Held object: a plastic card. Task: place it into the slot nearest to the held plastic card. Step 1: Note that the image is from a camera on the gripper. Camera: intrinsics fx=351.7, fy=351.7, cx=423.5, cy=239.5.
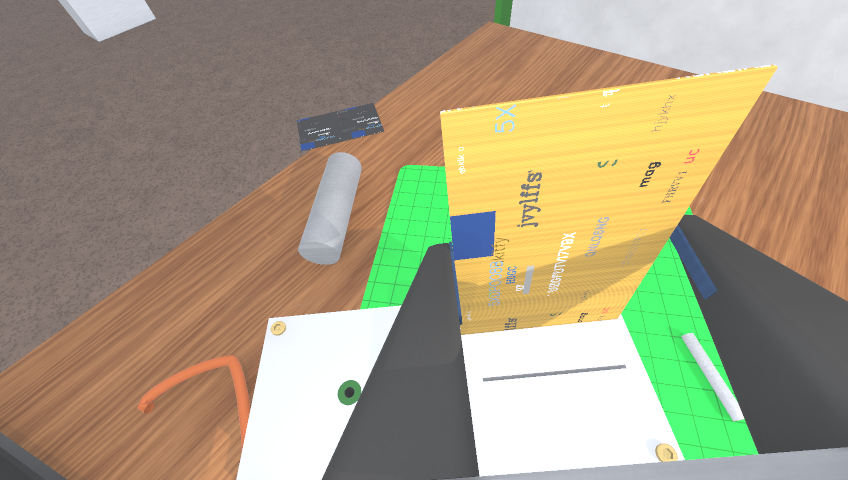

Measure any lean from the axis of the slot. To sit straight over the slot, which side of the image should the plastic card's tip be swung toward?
Left
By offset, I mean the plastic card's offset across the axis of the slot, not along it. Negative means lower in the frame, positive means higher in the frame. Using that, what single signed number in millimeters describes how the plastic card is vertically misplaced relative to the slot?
+10.2 mm
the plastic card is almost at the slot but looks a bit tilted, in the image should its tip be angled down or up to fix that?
its tip should be angled up.
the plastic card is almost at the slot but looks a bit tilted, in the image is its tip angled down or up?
its tip is angled down.
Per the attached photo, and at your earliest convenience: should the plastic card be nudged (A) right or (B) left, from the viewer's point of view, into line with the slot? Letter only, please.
A
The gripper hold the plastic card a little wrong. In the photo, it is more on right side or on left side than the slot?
Left side
